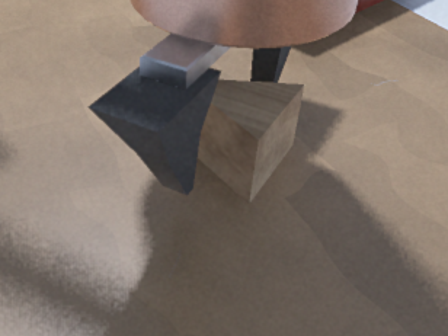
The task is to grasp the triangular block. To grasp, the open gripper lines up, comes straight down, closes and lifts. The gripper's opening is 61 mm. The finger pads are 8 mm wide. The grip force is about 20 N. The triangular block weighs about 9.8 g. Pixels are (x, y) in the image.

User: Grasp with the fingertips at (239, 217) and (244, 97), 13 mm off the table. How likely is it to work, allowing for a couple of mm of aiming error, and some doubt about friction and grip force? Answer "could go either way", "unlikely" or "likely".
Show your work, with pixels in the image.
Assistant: Way in: clear.
The fingers overlap it by 11 mm from their tips.
Width at the pads: 32 mm
Once gripped, the pads press on it head-on.
Weight: about 9.8 g
Center of mass: (241, 130), 5 mm horizontally from the middle of where it's gripped
The pads can hold that.
Answer: likely
